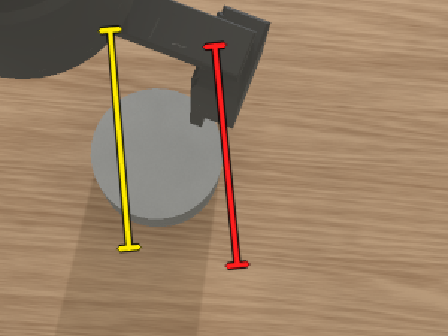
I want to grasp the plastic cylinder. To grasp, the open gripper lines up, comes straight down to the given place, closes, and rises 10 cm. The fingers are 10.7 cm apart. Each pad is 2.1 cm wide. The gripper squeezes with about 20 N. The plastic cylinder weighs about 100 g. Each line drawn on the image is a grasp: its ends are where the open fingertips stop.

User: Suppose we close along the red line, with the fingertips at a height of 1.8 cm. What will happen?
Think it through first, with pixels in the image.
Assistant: Open fingertips: (214, 46) and (237, 265)
Way in: clear.
The fingers overlap it by 2.2 cm from their tips.
They meet a corner or a slope.
That's too steep for friction to hold.
Answer: It slips out as the fingers close.
